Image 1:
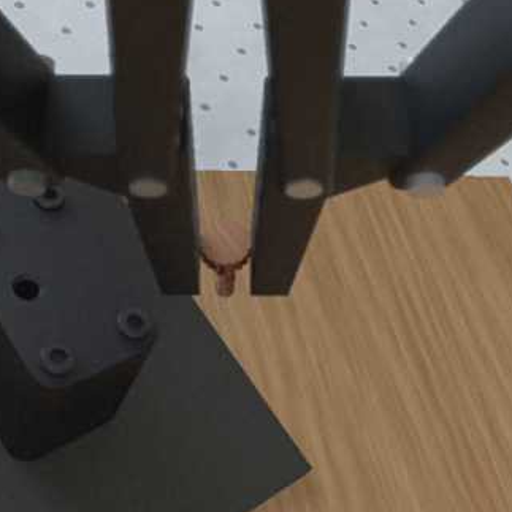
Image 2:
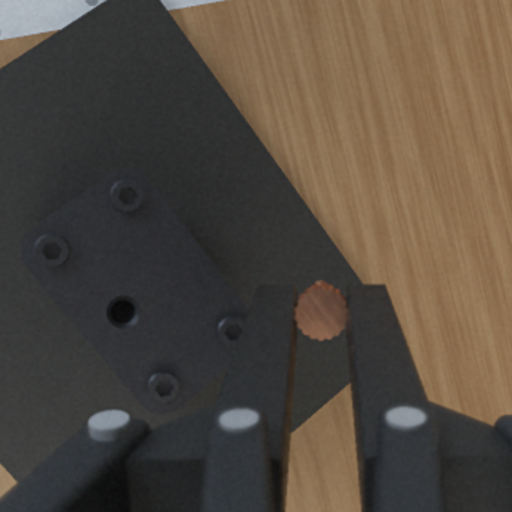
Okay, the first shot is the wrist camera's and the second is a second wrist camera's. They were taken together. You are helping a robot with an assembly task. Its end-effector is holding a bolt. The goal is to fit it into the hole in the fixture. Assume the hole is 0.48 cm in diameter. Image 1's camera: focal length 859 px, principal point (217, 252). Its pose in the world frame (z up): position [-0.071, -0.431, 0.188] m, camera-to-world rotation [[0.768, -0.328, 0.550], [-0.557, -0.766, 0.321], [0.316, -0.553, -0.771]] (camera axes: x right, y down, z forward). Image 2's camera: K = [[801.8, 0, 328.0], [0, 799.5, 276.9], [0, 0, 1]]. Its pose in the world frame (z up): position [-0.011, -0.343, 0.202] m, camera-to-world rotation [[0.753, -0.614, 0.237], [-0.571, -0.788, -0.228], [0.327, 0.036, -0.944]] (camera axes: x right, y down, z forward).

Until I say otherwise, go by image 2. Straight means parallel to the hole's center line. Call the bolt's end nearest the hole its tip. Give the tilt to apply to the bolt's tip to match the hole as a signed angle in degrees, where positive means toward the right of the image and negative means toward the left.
-18°
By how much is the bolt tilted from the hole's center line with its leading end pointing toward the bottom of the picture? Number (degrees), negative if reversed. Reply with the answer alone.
-9
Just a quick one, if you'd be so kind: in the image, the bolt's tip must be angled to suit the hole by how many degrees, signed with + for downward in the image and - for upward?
+9°
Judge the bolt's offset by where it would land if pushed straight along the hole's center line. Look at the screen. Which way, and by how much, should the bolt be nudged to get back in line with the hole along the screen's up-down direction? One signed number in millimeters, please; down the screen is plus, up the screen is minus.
+4 mm
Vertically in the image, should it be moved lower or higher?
Lower
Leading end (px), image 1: (225, 289)
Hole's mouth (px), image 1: (28, 287)
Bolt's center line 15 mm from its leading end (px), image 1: (225, 256)
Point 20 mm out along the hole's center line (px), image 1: (44, 229)
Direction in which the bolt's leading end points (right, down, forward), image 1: [0.00, 0.46, 0.89]
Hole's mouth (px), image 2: (123, 312)
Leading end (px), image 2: (321, 289)
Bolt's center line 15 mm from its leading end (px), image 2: (321, 306)
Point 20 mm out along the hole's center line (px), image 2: (133, 321)
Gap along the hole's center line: 7 mm
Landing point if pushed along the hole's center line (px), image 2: (311, 287)
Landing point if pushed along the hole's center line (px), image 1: (214, 306)
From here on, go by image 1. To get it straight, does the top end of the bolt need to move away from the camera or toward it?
Away
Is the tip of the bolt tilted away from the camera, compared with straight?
Yes
